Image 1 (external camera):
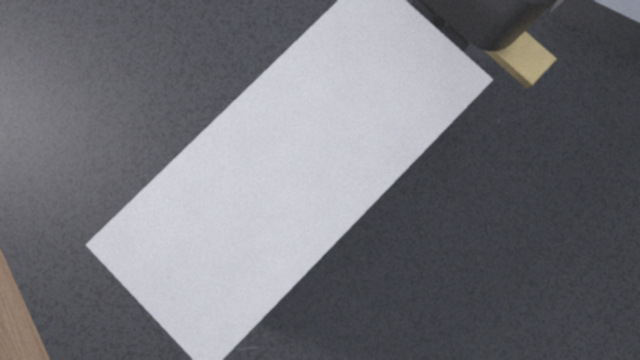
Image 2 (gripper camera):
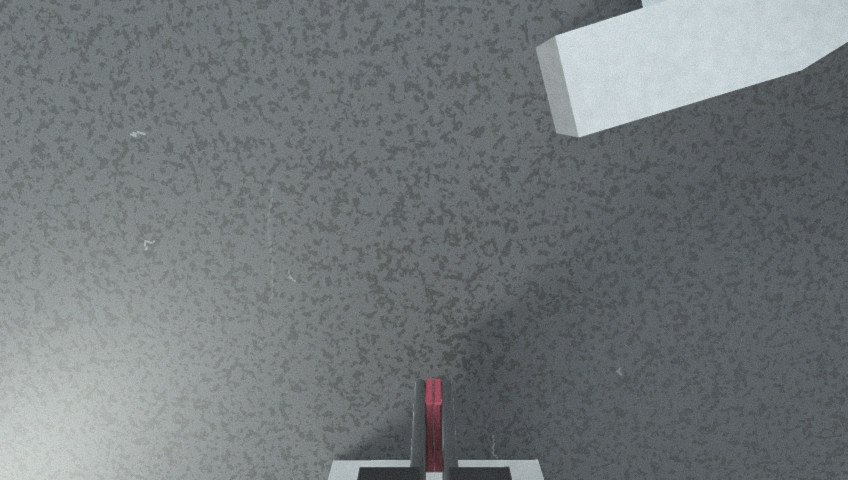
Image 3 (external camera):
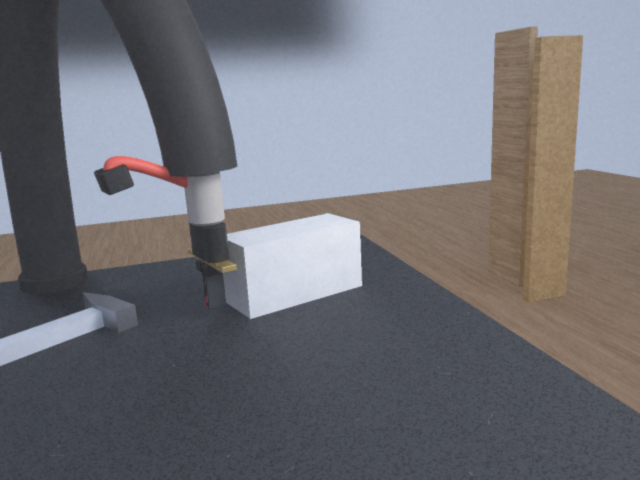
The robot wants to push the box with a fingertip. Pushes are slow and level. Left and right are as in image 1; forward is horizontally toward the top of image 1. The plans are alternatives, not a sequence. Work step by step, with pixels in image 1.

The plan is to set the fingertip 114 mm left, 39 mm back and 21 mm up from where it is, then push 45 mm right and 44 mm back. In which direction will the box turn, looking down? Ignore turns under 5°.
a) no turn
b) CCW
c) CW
Center of mass: (299, 174)
Path: (229, 106) to (312, 187)
The line of the push goes through the center of mass.
That leaves almost no lever to turn it.
Answer: a

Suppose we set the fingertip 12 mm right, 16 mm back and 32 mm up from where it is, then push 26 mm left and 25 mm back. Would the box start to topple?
Center of mass: (299, 174)
Path: (468, 56) to (419, 102)
The push is 45 mm up, and the edge of the base is 83 mm past the center of mass.
Tipping takes table friction over about 1.8, and most tables have less.
Answer: No
